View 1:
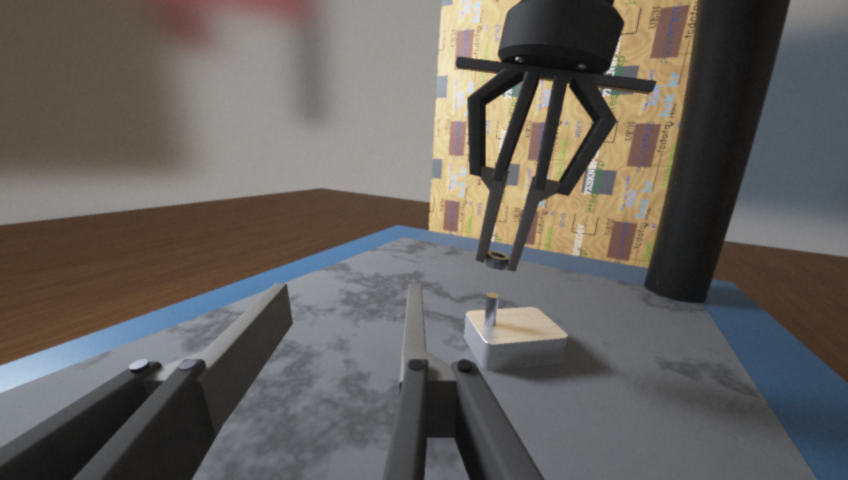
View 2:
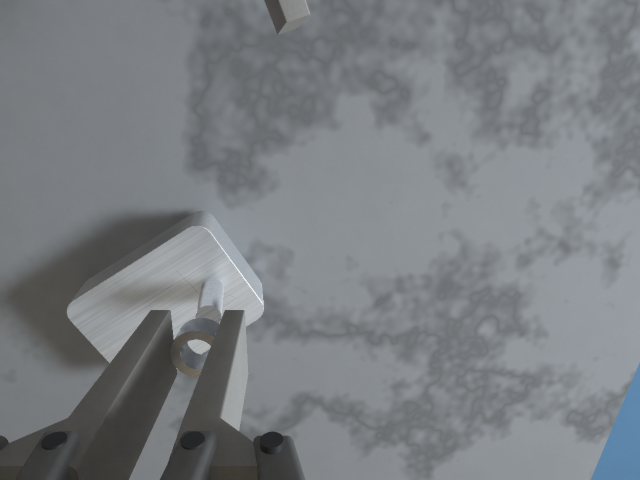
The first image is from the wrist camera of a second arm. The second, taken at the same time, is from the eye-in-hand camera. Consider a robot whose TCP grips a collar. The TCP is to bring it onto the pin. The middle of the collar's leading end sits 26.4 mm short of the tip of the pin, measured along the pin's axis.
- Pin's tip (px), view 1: (492, 295)
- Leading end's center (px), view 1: (495, 265)
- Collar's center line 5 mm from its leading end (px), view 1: (497, 259)
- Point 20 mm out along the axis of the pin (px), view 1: (495, 271)
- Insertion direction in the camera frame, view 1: [-0.05, 0.96, 0.27]
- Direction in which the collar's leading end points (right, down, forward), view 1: [-0.18, 0.93, 0.31]
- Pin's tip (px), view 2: (208, 316)
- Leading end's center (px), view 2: (203, 340)
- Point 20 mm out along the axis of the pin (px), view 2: (204, 344)
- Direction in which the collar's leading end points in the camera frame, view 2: [0.00, -0.32, 0.95]
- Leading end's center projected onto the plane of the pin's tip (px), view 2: (208, 304)
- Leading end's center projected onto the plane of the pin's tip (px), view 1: (491, 297)
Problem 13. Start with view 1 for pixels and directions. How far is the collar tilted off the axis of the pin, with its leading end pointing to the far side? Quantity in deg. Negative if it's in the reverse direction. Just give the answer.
0
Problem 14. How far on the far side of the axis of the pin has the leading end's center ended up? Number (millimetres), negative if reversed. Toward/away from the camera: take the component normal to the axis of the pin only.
-5
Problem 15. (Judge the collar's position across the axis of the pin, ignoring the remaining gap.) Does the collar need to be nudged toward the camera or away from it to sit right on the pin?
Away from it
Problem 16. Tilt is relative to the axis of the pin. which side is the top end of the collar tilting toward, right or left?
right
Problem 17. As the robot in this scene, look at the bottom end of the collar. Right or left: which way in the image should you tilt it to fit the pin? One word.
right
